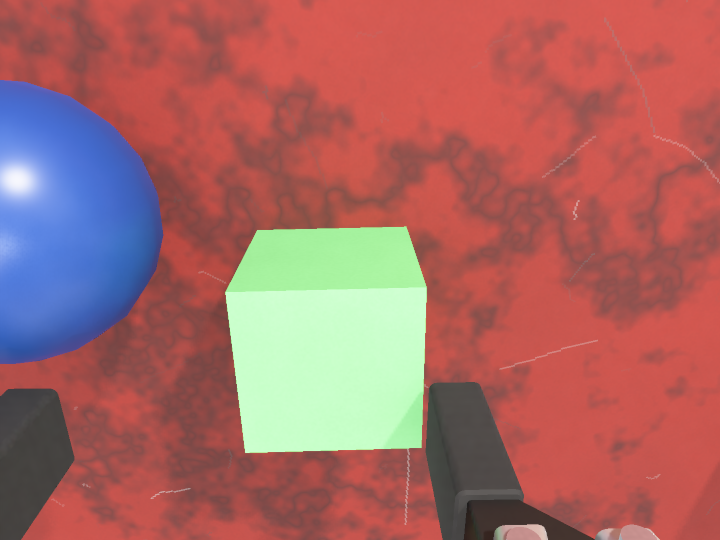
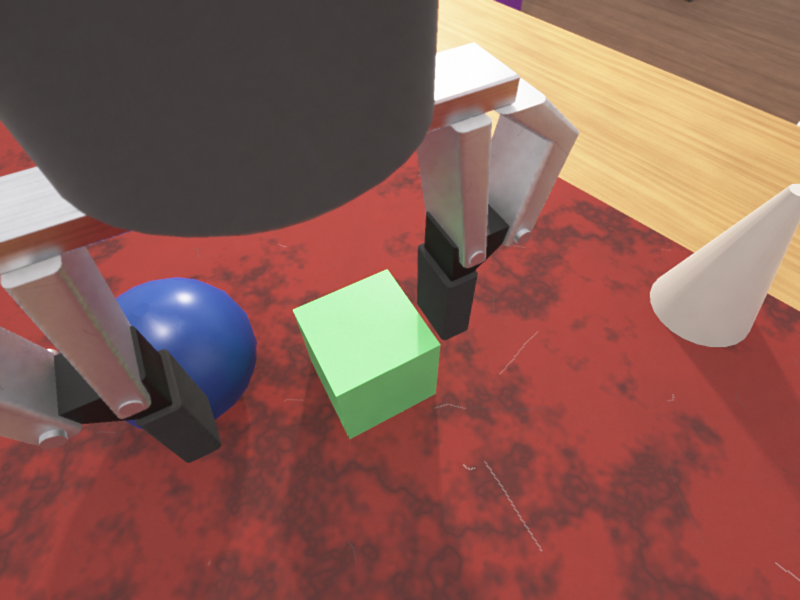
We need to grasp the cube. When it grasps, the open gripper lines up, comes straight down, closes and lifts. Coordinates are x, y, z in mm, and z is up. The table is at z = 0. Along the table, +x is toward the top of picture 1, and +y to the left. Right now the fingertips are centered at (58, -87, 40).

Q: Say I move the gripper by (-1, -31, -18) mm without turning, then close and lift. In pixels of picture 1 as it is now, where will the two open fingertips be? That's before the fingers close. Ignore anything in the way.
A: (237, 375) and (545, 371)

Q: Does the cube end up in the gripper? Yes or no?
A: Yes
